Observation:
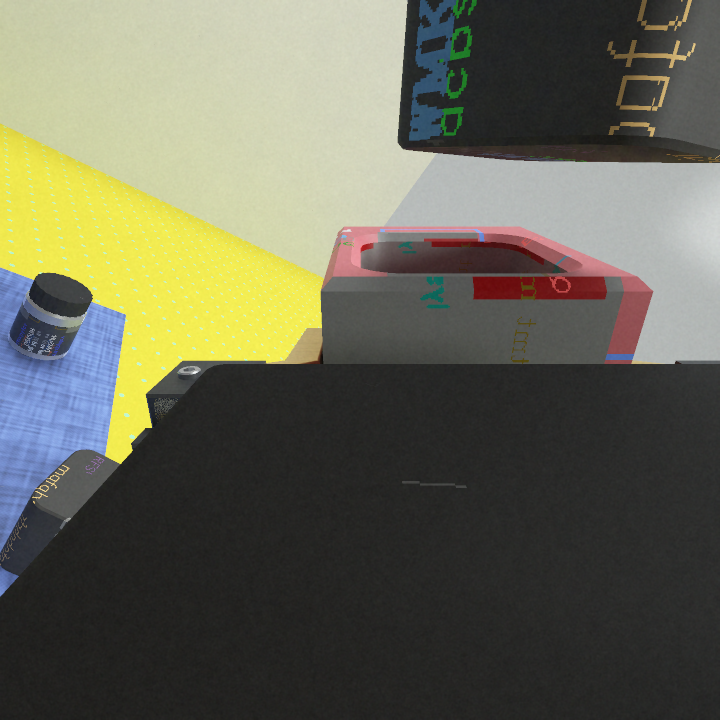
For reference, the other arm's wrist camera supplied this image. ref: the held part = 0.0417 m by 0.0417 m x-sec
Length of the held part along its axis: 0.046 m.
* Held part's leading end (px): (556, 155)
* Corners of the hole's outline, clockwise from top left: (360, 234), (513, 234), (588, 271), (360, 271)
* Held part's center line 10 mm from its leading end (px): (571, 83)
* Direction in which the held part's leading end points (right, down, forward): [-0.05, 0.91, 0.40]
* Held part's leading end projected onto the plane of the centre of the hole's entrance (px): (534, 274)

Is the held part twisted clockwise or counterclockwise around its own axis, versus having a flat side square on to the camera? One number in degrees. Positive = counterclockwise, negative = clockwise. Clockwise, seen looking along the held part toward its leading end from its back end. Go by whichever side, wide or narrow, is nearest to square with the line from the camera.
-29.3

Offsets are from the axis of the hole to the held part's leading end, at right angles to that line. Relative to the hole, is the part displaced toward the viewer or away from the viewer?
Toward the viewer

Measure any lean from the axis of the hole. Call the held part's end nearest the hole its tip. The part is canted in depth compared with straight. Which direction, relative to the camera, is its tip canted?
Toward the camera

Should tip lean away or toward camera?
away

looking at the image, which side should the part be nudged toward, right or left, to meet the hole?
left

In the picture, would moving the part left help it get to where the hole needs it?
Yes

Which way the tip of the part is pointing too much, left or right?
It points too much to the left.

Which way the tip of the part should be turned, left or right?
It should be turned to the right.
